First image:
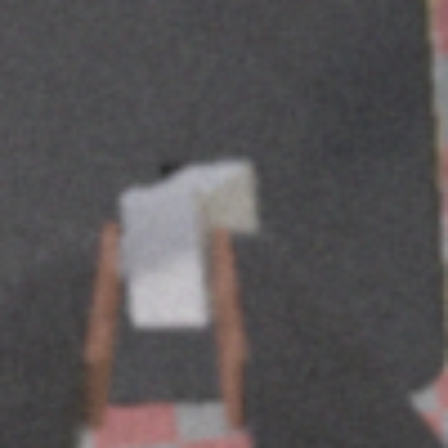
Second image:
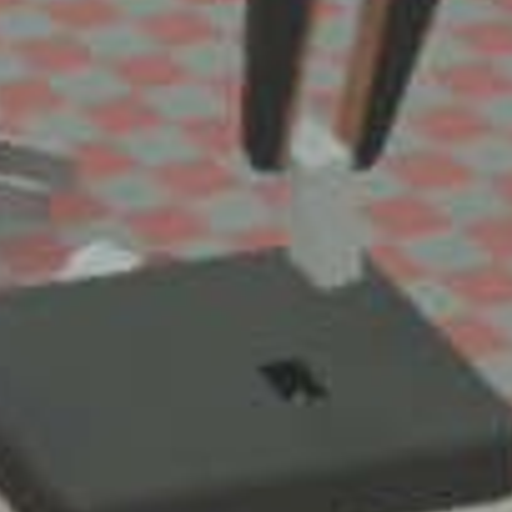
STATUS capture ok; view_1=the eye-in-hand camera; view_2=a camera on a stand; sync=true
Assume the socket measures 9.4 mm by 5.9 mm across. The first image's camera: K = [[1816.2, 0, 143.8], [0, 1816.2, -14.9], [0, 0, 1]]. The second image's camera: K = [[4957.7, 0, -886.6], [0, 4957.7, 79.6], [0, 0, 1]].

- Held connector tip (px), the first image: (226, 213)
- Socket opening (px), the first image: (193, 210)
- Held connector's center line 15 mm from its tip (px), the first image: (177, 250)
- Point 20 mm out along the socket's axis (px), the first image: (170, 259)
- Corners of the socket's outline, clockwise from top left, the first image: (159, 163), (220, 160), (226, 256), (166, 259)
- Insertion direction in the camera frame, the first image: [0.13, -0.09, 0.99]
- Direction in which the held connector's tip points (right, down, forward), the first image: [0.31, -0.08, 0.95]
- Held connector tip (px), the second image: (326, 269)
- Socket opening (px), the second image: (292, 380)
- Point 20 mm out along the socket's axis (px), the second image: (304, 242)
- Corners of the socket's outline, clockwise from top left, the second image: (254, 365), (297, 358), (331, 395), (287, 402)
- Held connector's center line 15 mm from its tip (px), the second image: (312, 168)
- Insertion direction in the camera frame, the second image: [0.04, 0.89, 0.46]
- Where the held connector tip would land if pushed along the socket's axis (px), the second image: (317, 365)
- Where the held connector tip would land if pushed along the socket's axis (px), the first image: (238, 182)

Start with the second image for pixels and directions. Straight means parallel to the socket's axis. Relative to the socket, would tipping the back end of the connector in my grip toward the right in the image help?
Yes

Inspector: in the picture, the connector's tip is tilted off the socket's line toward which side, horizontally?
Right

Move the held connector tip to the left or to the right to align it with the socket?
Left

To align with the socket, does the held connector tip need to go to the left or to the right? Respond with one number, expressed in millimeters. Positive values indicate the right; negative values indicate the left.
-3

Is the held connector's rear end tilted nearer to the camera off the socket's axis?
Yes

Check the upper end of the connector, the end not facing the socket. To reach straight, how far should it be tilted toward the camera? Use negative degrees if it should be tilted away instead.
-4°

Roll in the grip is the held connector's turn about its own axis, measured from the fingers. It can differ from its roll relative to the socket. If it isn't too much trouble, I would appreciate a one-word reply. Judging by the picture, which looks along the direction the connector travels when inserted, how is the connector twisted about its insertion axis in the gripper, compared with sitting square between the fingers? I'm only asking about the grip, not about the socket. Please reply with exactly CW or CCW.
CCW

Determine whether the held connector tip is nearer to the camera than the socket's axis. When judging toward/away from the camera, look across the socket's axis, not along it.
No

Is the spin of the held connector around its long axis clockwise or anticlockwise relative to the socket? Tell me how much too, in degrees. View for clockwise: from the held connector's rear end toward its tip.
Anticlockwise, 2°

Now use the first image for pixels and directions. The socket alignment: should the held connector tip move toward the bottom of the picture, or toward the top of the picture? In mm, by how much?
Down, 3 mm

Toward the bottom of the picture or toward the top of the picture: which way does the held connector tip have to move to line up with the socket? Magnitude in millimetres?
Down, 3 mm
